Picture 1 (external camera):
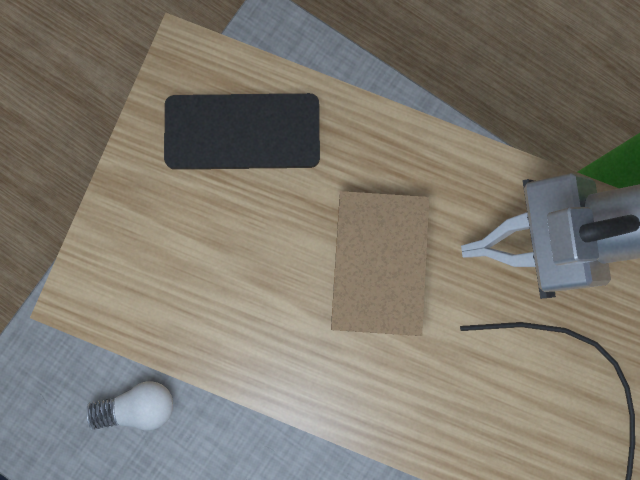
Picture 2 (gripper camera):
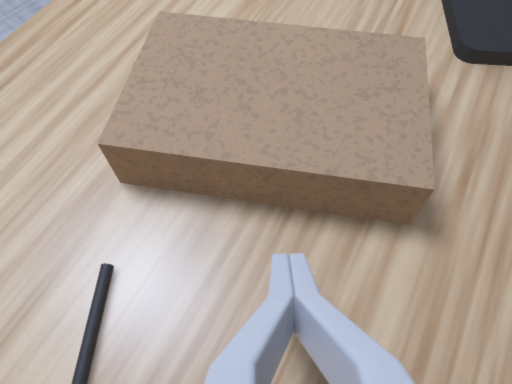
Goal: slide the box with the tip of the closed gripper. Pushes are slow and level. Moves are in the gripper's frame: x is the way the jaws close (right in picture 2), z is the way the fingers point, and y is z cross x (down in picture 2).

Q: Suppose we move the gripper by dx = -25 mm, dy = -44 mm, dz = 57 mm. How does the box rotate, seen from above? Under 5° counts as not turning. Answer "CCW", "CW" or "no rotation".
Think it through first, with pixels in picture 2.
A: The push goes from [288, 272] to [223, 114].
In picture 2, it goes mostly up.
The center of mass is at [274, 109]. Projected to the push's height, it's at [274, 97].
The push's line passes left of the center of mass.
Pushing up, left of the center of mass, turns it clockwise.
Answer: CW
